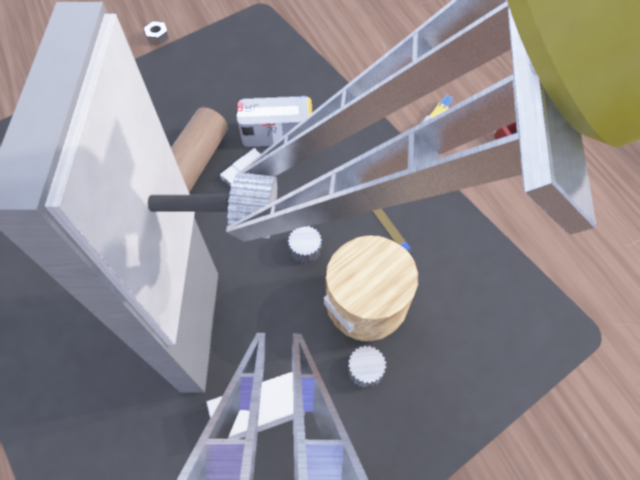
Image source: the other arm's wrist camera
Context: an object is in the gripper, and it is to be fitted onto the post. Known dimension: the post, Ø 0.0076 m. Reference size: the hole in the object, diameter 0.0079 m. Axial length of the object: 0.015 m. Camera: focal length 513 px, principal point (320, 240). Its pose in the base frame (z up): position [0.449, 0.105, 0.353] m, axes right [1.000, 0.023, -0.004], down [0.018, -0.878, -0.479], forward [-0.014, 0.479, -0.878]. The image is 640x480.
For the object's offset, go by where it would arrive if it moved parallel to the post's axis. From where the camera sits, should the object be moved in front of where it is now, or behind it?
behind
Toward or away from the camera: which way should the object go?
Away from the camera
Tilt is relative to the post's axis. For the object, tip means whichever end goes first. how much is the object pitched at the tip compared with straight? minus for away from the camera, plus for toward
-2°
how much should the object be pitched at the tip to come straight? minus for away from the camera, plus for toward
+2°
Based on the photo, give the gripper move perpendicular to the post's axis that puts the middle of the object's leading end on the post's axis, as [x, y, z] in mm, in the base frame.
[-0.1, 9.1, -14.4]
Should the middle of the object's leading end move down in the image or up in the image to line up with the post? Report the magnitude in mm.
0 mm
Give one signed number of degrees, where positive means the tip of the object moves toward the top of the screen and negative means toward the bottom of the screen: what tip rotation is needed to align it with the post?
-6
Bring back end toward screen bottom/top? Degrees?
Toward screen top, 6°
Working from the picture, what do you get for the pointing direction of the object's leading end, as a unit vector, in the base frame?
[-1.00, 0.09, 0.02]
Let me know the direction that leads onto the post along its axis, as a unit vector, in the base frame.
[-1.00, -0.02, 0.00]
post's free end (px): (229, 203)
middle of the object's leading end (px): (235, 203)
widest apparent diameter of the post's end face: 14 px
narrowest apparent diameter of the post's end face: 3 px
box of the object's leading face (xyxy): [228, 174, 241, 231]
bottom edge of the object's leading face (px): (232, 231)
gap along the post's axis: 6 mm
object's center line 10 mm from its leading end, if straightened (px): (260, 203)
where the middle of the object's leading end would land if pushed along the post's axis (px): (221, 203)
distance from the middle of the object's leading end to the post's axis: 17 mm
